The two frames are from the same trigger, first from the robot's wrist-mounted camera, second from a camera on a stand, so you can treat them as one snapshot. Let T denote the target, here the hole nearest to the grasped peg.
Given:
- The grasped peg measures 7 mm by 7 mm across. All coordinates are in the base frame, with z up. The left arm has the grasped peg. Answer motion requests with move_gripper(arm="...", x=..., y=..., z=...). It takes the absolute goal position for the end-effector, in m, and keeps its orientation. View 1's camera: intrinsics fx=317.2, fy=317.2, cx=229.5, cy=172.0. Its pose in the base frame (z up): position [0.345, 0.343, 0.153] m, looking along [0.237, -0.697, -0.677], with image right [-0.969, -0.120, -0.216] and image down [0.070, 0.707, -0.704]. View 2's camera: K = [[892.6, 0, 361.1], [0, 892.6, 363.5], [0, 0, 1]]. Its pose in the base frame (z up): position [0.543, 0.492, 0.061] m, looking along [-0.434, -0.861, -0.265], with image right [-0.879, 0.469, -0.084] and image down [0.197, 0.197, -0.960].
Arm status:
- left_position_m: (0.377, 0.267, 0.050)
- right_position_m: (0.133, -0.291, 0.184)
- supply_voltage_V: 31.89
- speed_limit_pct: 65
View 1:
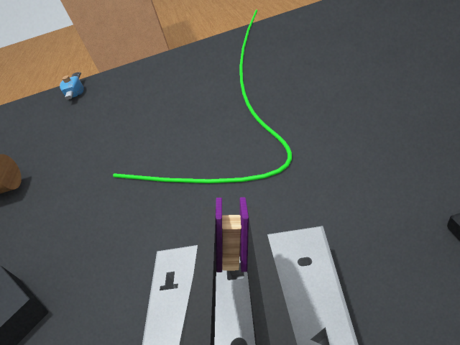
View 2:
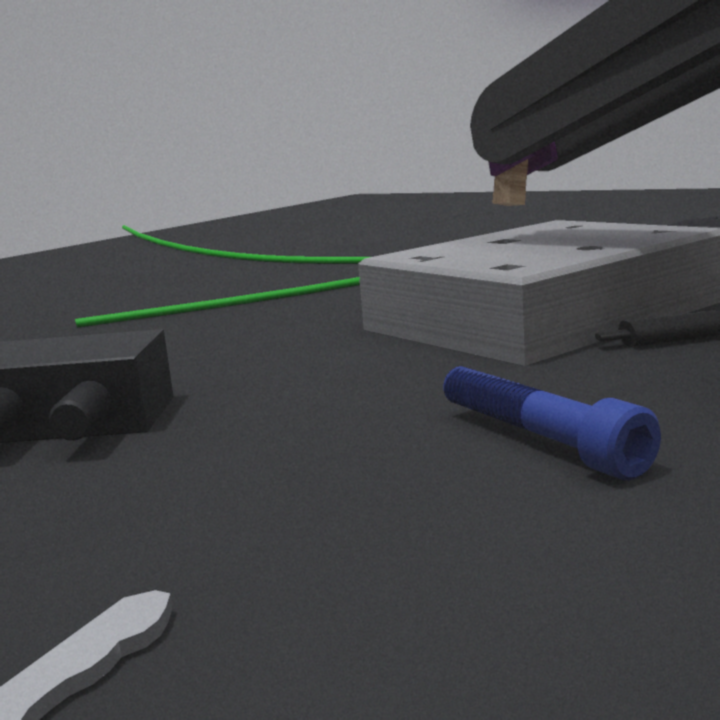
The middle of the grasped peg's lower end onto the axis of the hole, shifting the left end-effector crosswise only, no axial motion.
move_gripper(arm="left", x=0.378, y=0.265, z=0.050)
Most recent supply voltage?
31.89 V
